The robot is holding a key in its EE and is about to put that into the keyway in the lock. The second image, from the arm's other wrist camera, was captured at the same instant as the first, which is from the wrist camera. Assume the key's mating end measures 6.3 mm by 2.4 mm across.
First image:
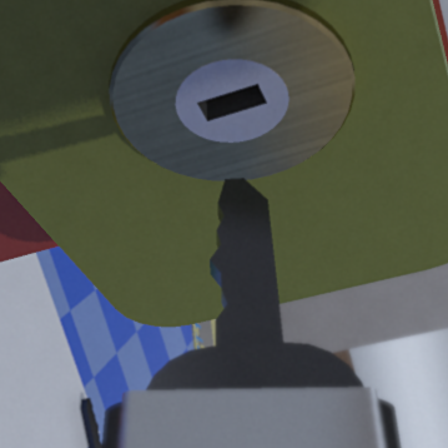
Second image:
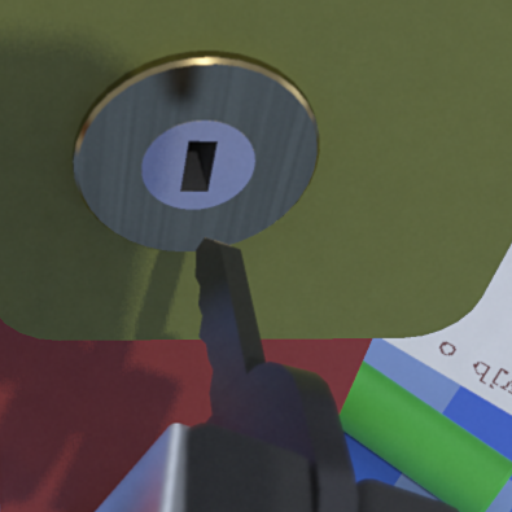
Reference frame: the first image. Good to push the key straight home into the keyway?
Not yet. Twist the key 21° anticlockwise, as seen from its back end. Then slide it straight in.
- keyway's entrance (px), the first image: [232, 102]
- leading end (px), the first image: [234, 186]
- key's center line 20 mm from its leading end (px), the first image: [248, 355]
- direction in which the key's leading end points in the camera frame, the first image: [-0.04, -0.84, 0.53]
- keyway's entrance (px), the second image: [198, 166]
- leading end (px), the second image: [210, 246]
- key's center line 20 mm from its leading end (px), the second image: [241, 405]
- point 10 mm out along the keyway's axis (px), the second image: [210, 232]
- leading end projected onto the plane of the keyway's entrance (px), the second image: [195, 167]
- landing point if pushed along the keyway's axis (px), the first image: [230, 101]
